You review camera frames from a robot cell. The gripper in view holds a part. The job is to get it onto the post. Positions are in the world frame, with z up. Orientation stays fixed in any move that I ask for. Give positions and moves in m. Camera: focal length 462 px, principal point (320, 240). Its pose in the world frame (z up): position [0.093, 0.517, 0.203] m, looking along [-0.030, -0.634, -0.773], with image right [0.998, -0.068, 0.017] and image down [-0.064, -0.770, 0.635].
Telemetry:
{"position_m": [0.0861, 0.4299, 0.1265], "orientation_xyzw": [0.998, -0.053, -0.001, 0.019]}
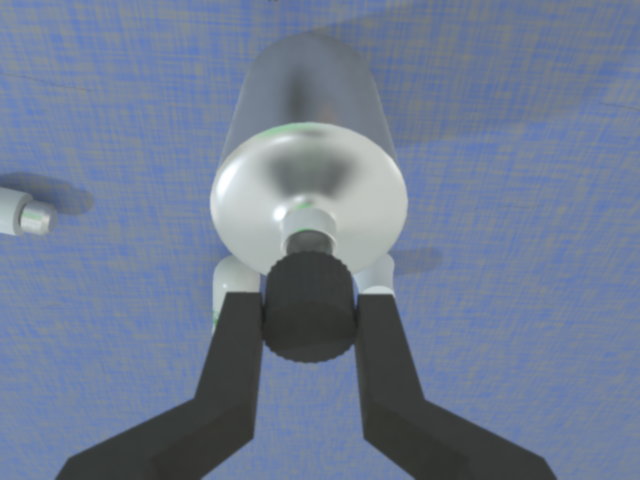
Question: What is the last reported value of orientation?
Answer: [0.998, -0.053, -0.001, 0.019]
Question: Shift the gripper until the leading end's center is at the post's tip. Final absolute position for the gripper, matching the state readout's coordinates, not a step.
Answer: [0.0861, 0.4298, 0.1135]
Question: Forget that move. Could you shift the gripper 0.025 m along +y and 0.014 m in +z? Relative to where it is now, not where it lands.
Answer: [0.0000, 0.0250, 0.0140]
